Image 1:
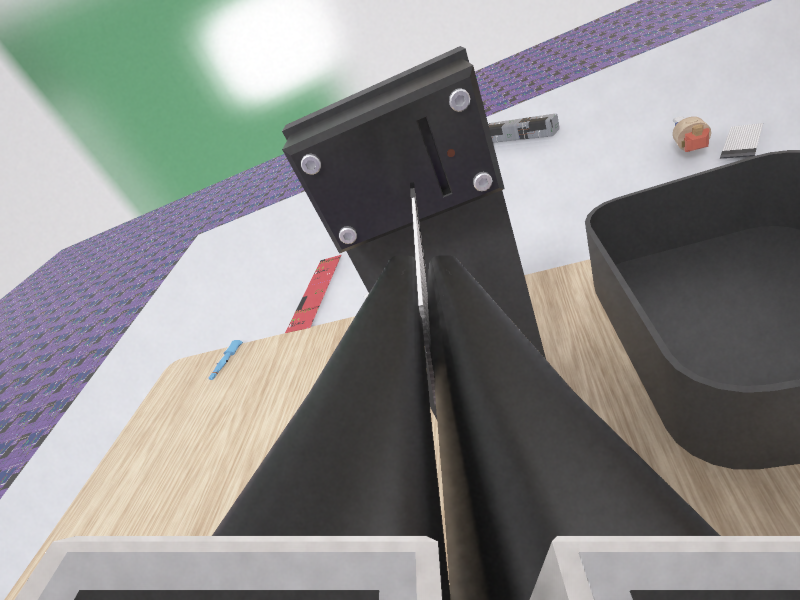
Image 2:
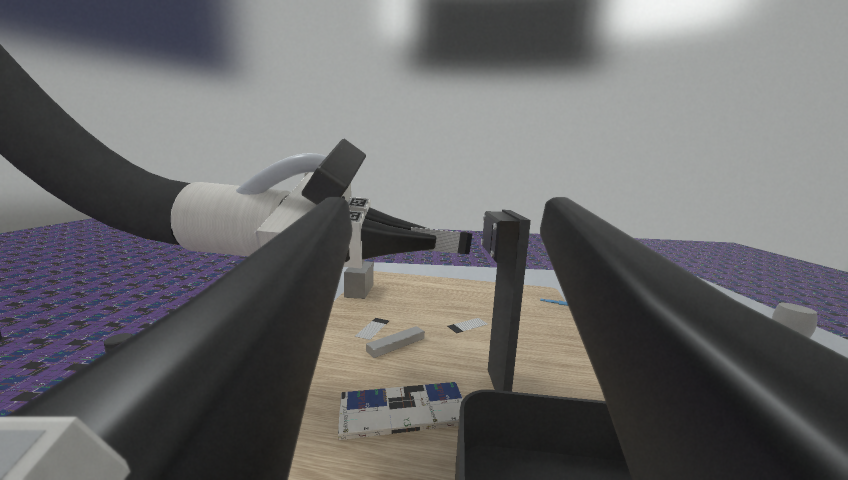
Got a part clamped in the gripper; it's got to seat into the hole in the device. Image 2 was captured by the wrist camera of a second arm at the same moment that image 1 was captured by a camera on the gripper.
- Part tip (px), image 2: (470, 244)
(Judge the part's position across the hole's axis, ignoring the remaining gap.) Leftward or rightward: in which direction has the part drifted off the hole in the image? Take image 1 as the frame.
Leftward
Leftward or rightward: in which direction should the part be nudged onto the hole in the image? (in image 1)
Rightward
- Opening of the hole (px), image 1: (435, 159)
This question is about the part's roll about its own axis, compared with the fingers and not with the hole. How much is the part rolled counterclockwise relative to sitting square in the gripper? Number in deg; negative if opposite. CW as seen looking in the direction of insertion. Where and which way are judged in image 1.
9
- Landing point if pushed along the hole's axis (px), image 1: (412, 198)
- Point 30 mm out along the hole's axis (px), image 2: (454, 236)
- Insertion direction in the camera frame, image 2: [1.00, 0.04, 0.05]
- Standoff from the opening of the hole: 14.4 mm
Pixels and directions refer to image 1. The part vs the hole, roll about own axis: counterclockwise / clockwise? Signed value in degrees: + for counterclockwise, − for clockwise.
-13
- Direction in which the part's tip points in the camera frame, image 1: [0.00, -0.55, 0.83]
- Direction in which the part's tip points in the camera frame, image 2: [1.00, 0.10, 0.00]
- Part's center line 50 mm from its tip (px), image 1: (429, 358)
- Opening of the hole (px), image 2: (491, 238)
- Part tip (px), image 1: (417, 221)
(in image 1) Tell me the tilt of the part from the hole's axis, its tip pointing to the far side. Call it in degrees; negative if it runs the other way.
3
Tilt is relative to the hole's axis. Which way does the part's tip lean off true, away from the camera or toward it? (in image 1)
Away
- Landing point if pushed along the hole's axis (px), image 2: (488, 244)
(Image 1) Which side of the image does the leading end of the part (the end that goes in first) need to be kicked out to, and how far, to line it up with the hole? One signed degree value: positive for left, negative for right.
3°
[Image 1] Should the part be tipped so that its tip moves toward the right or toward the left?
Its tip should move toward the left.
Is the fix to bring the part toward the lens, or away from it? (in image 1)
Toward the lens, 7.9 mm.
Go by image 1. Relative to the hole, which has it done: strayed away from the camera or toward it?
away
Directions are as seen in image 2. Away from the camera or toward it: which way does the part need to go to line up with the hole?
toward
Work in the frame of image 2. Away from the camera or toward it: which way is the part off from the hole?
away
